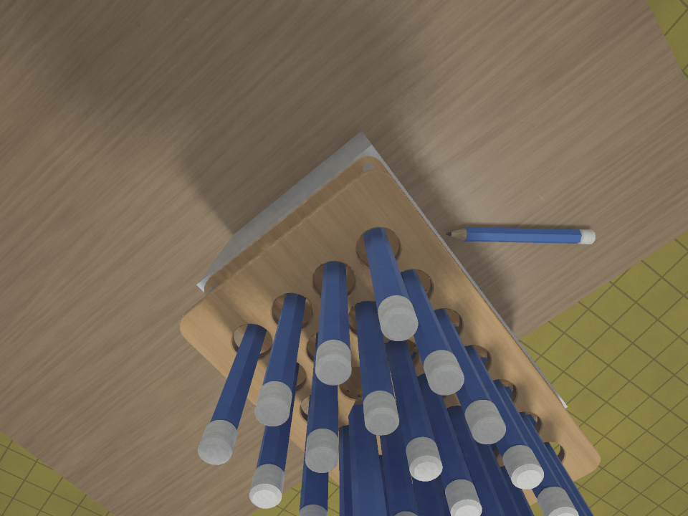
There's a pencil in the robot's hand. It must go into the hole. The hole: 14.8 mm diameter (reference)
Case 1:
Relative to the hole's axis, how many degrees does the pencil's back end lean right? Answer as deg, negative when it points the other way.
0
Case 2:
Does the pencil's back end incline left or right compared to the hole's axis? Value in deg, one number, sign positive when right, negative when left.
0
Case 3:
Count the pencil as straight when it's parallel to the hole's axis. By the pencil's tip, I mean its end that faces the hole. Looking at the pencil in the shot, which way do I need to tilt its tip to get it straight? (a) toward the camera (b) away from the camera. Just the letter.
a
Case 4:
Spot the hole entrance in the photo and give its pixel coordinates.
x=358, y=383
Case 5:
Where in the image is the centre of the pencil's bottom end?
x=359, y=395
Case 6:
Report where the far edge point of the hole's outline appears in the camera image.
x=359, y=400
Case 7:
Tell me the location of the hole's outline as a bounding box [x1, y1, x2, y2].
[338, 367, 377, 400]
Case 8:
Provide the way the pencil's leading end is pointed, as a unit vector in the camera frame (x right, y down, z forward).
[-0.02, -0.27, 0.96]
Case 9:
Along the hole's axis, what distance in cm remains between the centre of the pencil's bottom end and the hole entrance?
0.67 cm
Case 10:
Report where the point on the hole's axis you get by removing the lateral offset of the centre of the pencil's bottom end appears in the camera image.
x=359, y=395
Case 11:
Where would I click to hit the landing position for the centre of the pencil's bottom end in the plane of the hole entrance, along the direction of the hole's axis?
x=358, y=384
